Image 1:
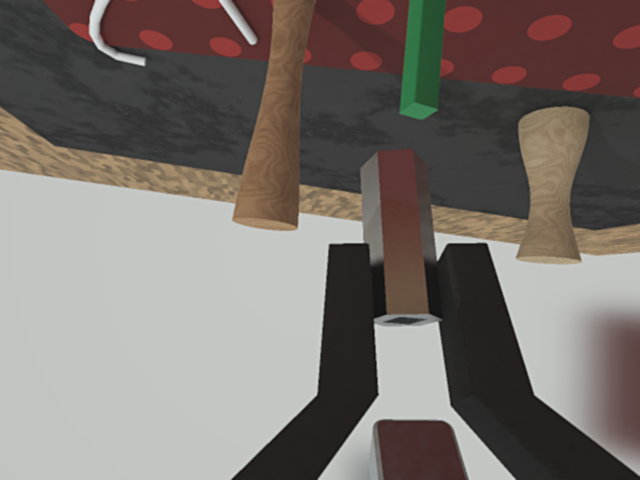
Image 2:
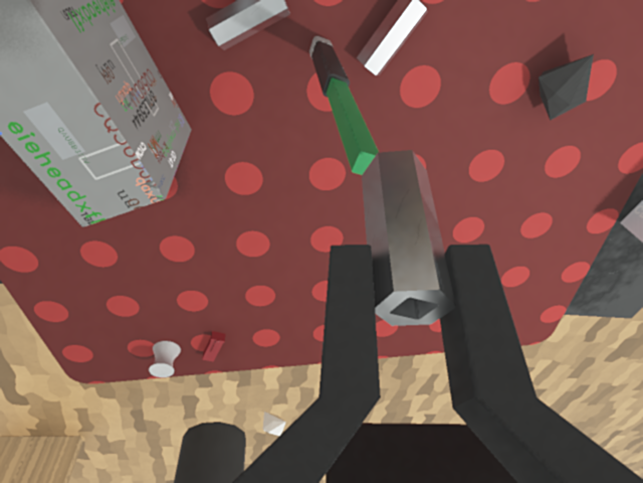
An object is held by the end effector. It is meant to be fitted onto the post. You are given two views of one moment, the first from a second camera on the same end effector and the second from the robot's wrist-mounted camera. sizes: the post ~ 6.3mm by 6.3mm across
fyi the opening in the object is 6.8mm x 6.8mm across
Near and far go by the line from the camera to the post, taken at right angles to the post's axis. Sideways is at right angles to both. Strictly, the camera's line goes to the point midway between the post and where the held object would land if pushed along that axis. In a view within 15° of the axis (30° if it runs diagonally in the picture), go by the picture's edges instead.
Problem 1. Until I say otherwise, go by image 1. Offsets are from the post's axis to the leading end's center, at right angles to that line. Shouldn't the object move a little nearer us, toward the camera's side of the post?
Yes
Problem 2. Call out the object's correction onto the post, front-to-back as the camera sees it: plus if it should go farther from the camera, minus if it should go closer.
-3.3 mm
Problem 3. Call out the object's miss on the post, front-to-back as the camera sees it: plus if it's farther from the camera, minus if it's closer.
+3.3 mm
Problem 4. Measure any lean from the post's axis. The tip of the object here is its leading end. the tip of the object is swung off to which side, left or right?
left
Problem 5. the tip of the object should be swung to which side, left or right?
right
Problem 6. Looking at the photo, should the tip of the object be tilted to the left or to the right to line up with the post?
To the right.
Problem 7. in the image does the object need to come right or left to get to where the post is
right
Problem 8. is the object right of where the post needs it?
no
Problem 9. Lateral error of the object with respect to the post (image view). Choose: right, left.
Left
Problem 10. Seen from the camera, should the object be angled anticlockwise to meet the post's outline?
Yes
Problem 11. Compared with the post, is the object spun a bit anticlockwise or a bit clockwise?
clockwise
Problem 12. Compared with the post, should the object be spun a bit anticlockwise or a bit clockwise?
anticlockwise
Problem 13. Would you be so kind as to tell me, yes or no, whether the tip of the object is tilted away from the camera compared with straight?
Yes
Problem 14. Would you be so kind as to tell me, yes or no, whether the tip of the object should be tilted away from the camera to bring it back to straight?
No
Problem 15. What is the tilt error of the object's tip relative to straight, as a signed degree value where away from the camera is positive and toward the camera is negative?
+13°
